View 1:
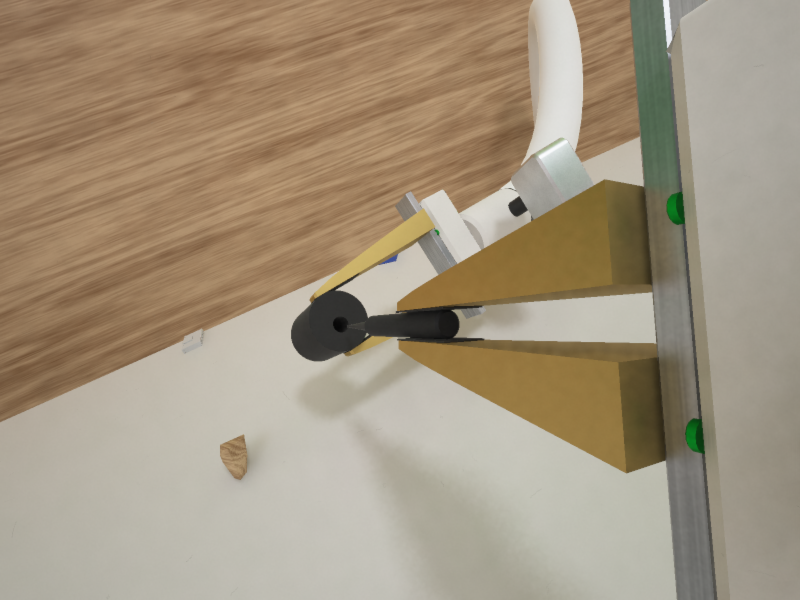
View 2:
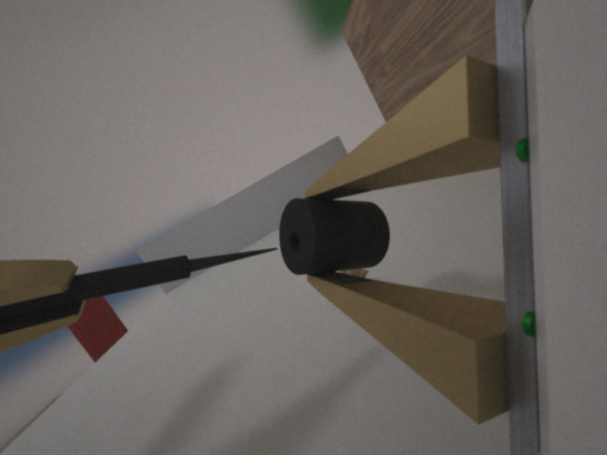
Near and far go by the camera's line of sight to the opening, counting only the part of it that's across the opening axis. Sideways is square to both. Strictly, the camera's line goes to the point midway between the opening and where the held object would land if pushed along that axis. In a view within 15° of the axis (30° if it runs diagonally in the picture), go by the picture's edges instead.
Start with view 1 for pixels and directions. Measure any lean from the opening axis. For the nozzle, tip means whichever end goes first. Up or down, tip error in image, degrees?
Up 8.7°
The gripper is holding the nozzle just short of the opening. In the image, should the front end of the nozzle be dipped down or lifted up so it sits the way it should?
down
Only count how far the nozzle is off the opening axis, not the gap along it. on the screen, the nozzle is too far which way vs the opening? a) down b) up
a
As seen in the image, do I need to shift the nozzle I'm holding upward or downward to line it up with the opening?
upward
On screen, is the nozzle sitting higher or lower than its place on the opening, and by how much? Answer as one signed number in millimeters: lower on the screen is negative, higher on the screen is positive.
-3.3 mm
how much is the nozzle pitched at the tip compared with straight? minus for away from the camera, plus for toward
-8.4°
